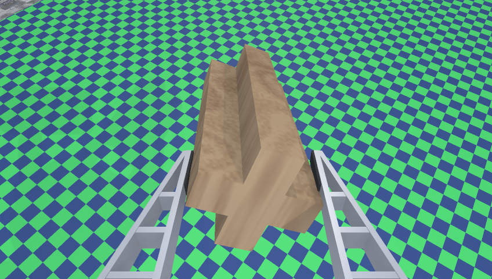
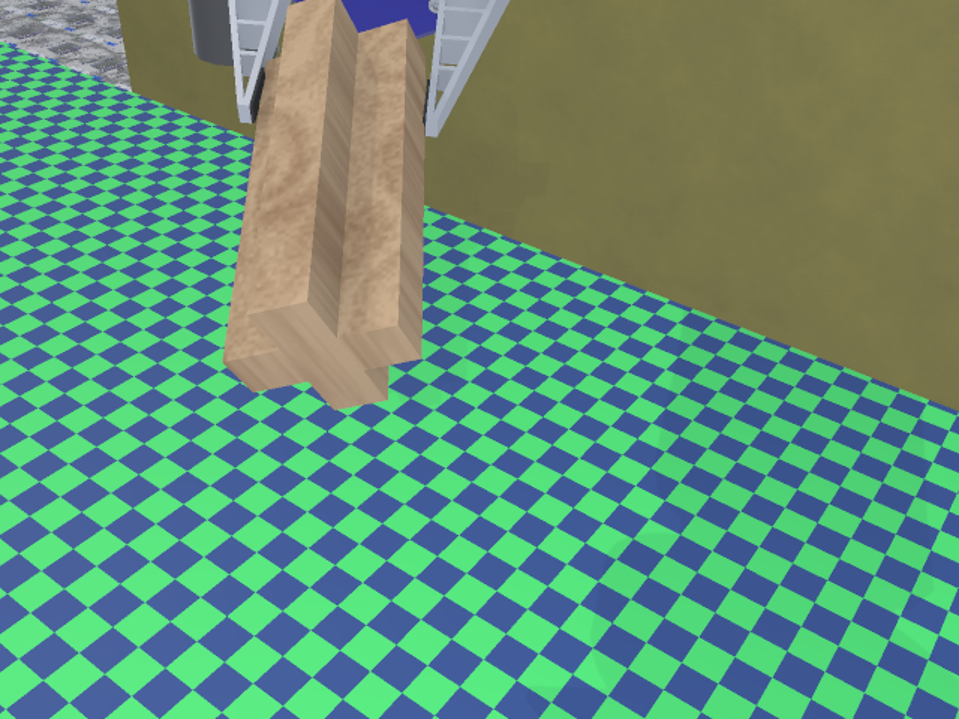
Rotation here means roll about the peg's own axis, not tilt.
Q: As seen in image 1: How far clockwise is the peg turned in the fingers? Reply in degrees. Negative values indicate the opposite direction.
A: +22

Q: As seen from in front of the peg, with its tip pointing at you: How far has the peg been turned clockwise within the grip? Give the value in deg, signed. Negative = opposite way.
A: -22

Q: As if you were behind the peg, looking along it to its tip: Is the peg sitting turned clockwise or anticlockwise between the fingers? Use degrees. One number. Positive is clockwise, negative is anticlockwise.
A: +22

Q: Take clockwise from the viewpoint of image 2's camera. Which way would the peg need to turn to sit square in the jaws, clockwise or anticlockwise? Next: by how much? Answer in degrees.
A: Clockwise, 22°
